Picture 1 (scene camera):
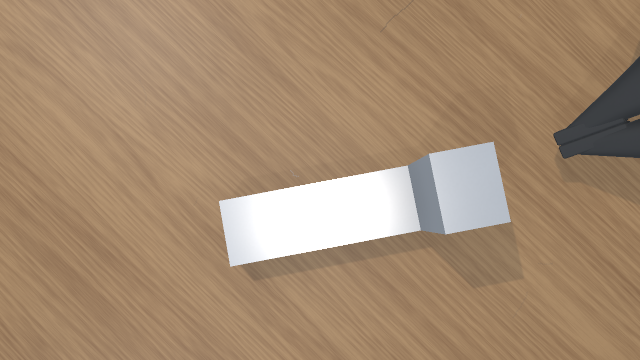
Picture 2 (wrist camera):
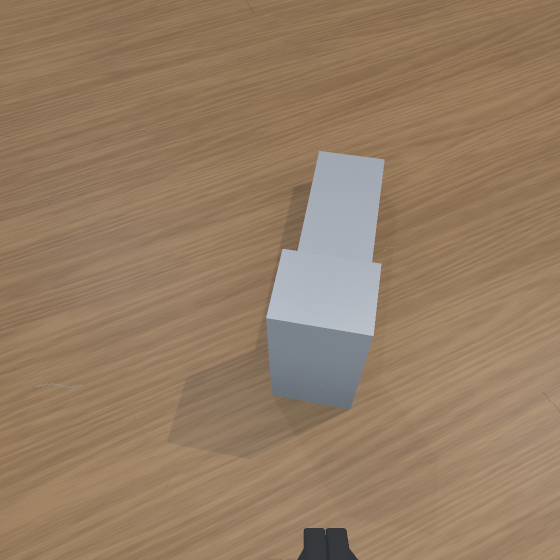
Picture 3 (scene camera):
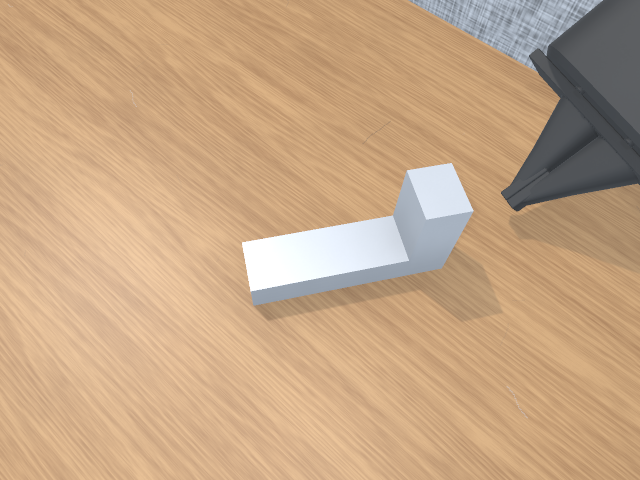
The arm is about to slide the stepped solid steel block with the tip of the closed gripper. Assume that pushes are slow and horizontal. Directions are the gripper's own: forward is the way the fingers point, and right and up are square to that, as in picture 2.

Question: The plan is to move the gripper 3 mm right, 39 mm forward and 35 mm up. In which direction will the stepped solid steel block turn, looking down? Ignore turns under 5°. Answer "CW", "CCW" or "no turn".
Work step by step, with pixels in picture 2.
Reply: The push goes from (324, 543) to (327, 362).
In picture 2, it goes mostly up.
The center of mass is at (330, 282).
The push's line passes through the center of mass.
Pushing up, through the center of mass, slides it with almost no turn.
Answer: no turn
